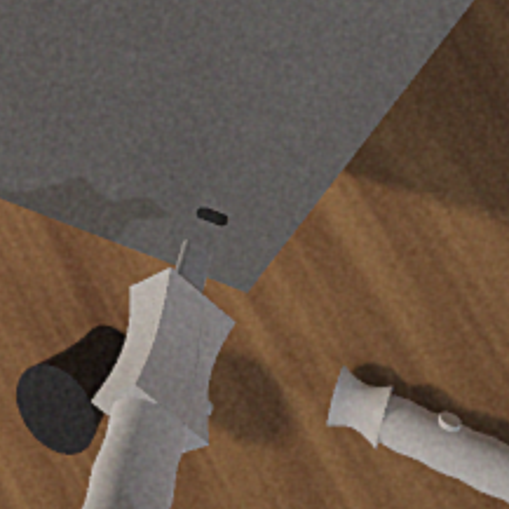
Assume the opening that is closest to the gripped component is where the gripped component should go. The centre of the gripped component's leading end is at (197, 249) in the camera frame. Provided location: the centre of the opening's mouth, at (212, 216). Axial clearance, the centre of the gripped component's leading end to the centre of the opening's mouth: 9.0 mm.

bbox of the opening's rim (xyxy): [196, 207, 229, 226]
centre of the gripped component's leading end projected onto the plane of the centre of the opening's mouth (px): (192, 207)

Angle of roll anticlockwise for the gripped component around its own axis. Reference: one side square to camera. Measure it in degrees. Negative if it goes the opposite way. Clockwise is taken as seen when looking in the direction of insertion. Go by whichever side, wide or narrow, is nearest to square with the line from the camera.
-34

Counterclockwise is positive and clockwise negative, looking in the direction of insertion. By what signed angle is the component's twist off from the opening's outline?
-15°

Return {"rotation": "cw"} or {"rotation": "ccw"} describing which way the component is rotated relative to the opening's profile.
{"rotation": "cw"}

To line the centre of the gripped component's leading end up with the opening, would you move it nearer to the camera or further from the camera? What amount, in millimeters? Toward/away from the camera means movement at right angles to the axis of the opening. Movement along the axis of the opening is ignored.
further, 2.3 mm

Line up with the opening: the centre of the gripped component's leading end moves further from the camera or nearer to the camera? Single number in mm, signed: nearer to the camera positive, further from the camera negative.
-2.3

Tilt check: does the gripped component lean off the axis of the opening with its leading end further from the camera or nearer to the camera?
nearer

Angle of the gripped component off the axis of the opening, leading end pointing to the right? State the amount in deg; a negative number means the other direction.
18
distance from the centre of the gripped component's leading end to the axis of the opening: 3.8 mm
